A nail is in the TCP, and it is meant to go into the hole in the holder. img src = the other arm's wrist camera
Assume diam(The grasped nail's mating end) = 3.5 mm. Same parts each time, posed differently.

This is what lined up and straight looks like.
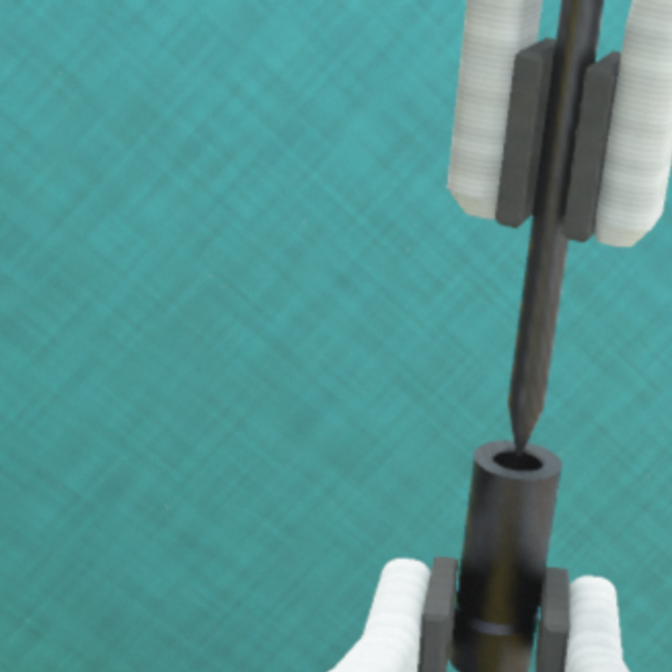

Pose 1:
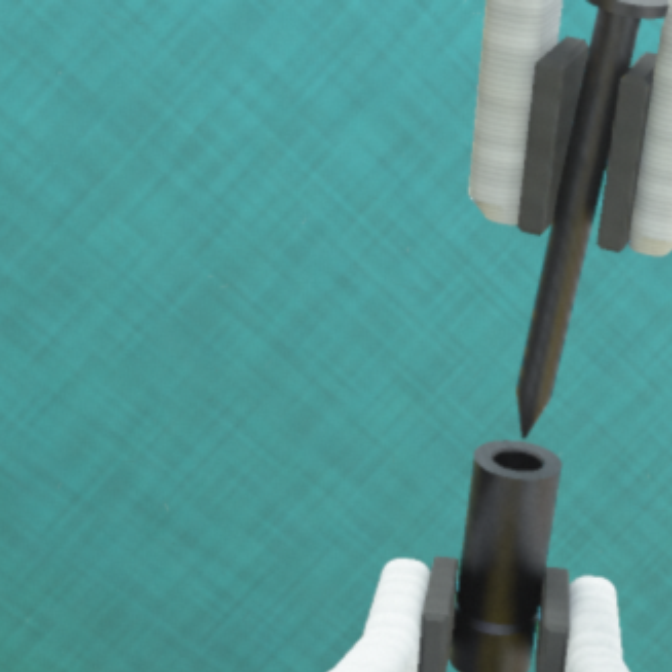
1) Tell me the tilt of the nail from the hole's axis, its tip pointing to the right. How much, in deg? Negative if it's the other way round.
-3.8
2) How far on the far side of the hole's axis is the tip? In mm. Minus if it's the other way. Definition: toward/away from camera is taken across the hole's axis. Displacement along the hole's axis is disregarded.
2.3
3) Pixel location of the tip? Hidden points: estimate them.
(523, 437)
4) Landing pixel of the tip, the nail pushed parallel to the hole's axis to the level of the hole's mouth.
(522, 449)

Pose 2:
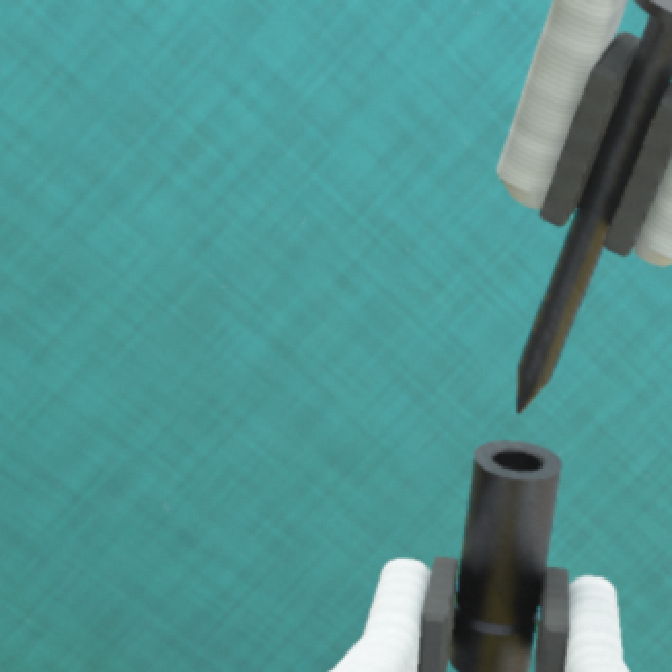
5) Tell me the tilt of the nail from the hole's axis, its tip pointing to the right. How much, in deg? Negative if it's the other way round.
-10.7
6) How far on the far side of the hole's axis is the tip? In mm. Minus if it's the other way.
4.9
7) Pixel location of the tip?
(518, 412)
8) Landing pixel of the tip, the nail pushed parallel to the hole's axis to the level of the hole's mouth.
(515, 437)

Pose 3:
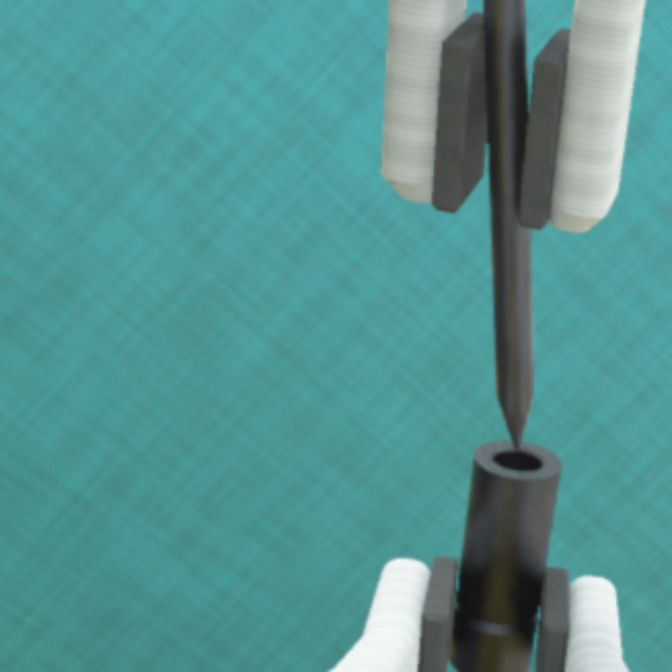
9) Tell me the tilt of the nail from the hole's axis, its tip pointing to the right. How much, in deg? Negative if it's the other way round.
8.8
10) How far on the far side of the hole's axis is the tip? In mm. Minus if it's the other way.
-1.3
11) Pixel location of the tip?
(516, 447)
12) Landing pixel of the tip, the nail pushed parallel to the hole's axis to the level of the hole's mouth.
(514, 464)

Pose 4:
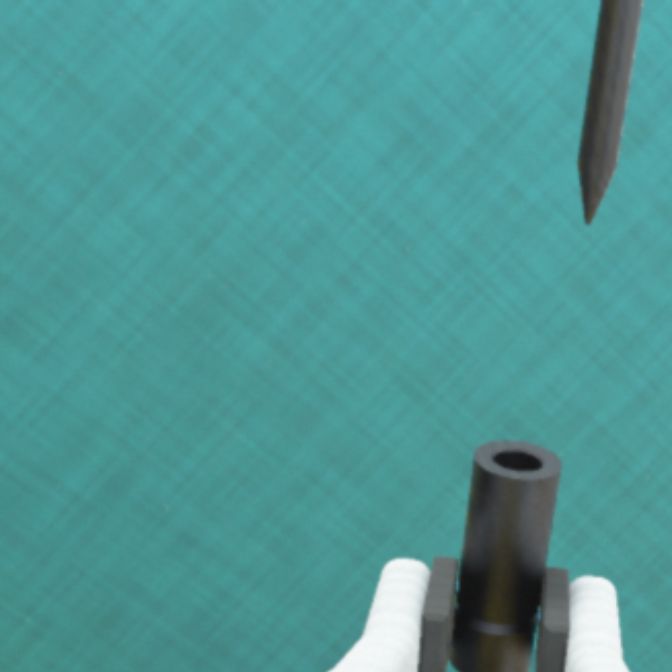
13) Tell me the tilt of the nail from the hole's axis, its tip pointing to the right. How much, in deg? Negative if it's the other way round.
0.0
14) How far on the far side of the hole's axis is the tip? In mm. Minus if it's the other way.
1.8
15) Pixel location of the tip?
(587, 224)
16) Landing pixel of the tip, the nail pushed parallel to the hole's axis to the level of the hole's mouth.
(552, 456)

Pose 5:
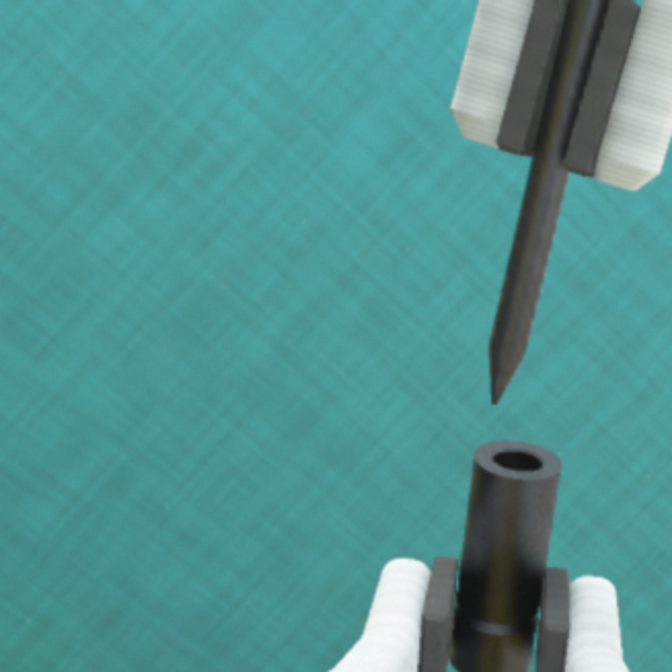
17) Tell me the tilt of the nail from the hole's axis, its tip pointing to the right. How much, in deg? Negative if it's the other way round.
-5.6
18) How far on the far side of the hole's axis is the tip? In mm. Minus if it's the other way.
0.0
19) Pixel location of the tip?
(493, 404)
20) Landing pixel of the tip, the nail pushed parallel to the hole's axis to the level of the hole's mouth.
(487, 455)

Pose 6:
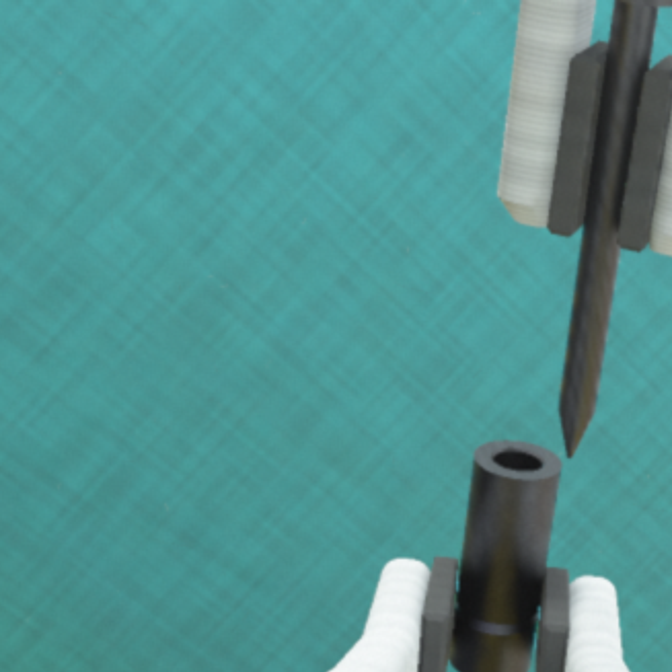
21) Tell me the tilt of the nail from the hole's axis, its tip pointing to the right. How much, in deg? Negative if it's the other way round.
0.7
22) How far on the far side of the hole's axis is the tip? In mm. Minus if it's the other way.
-1.2
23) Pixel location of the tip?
(569, 457)
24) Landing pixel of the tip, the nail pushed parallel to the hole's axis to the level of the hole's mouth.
(567, 472)

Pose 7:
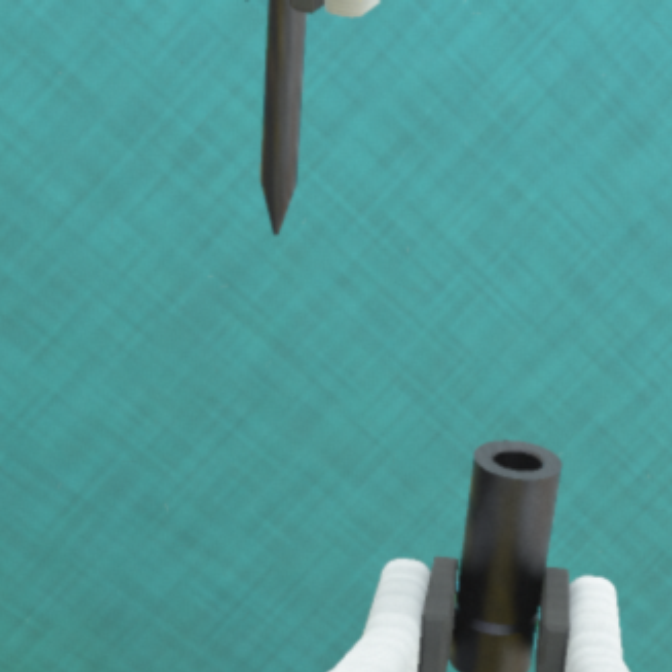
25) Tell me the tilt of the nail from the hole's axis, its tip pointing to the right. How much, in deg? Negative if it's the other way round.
0.0
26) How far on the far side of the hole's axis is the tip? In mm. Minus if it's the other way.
16.7
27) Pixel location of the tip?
(275, 234)
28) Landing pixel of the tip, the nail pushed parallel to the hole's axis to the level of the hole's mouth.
(269, 364)
